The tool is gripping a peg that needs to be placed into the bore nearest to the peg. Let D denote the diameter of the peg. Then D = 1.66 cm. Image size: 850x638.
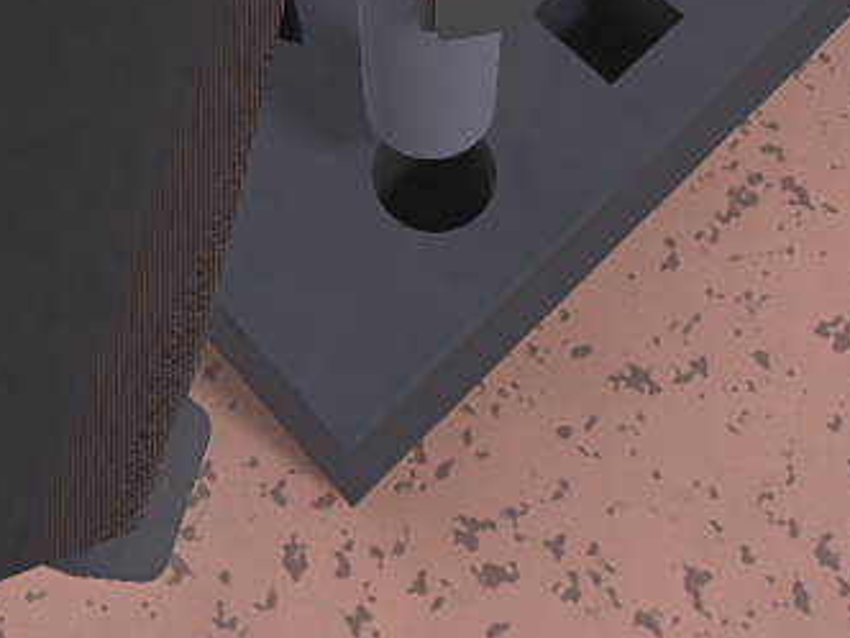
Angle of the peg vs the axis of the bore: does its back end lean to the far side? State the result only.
yes
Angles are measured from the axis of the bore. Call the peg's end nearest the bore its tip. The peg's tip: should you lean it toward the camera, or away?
away
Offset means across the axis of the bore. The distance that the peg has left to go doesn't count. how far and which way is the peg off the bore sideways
1 mm left
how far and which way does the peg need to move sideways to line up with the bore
1 mm right
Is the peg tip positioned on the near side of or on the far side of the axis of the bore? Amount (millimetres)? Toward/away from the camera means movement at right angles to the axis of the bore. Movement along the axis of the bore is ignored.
far side, 3 mm
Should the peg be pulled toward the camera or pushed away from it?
pulled
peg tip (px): (429, 98)
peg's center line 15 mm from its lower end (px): (429, 41)
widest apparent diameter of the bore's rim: 125 px
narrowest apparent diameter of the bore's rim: 117 px
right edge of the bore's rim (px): (496, 175)
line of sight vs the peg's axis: 27°
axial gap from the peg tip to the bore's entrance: 18 mm
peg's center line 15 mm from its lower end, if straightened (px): (431, 47)
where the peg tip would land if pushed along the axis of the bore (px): (428, 151)
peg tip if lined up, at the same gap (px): (435, 120)
